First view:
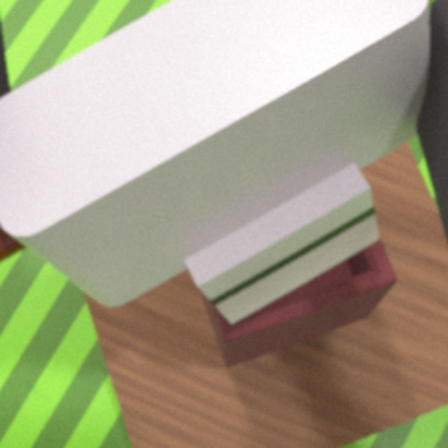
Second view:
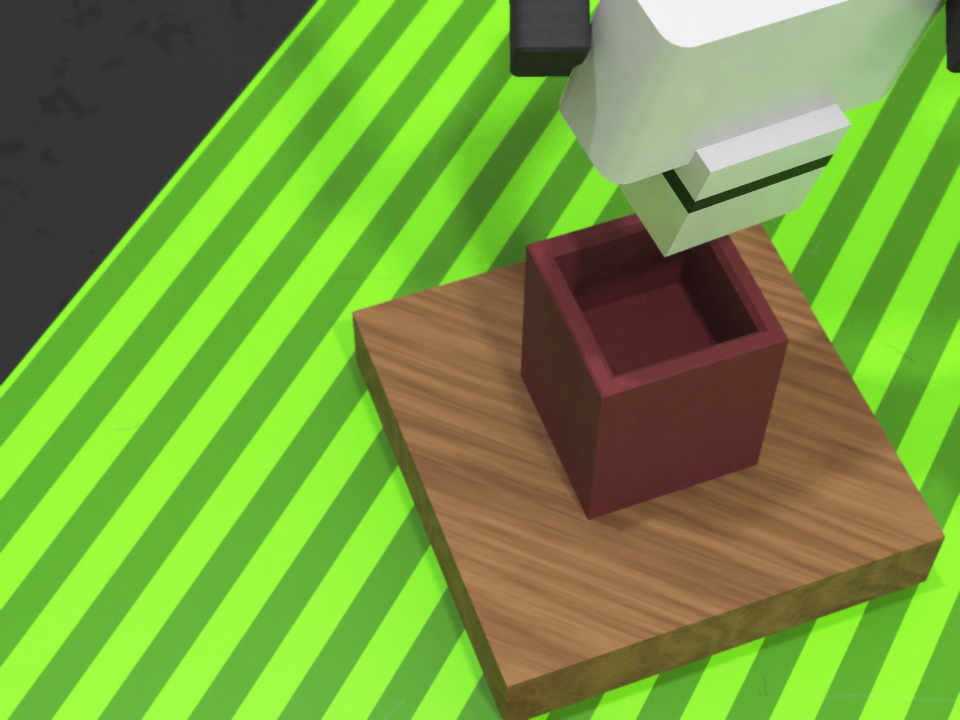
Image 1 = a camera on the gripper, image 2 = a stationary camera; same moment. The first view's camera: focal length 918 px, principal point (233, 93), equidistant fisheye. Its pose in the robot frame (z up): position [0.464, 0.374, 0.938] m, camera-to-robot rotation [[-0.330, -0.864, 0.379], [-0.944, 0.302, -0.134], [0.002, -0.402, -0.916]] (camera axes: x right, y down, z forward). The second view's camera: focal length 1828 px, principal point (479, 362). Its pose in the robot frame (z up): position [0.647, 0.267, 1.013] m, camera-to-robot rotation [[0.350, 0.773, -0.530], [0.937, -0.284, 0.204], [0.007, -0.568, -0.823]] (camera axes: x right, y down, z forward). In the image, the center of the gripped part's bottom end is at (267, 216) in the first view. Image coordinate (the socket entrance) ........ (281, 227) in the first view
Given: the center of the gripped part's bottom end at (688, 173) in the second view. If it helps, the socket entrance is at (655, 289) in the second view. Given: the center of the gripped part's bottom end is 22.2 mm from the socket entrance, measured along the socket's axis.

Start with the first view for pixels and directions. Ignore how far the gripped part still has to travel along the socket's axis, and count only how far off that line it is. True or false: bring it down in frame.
False

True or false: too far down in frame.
True

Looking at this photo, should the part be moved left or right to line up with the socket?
It should be moved right.

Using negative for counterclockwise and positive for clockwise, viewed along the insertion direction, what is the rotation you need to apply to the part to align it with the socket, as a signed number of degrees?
+9°

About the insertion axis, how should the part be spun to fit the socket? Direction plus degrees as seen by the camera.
CW 9°

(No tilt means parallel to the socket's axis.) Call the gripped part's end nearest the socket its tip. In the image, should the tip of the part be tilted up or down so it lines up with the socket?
up

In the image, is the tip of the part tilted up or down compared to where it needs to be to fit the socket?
down

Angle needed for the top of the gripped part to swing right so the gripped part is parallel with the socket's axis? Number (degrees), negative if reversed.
12

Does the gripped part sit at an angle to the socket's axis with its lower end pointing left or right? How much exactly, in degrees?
12 degrees right

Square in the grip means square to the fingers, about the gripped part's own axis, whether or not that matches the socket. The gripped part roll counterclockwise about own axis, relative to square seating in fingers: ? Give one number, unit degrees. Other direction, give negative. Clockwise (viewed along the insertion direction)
27
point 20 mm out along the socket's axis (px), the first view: (288, 191)
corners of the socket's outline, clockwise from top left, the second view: (554, 253), (694, 212), (759, 327), (614, 372)
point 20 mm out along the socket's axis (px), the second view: (667, 206)
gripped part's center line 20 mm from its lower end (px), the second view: (733, 86)
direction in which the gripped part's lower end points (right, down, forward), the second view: [-0.21, 0.50, 0.84]
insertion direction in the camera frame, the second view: [-0.01, 0.57, 0.82]
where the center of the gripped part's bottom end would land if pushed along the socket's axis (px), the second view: (673, 266)
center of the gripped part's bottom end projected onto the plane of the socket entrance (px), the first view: (262, 252)

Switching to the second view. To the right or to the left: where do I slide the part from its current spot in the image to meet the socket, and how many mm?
To the left, 2 mm
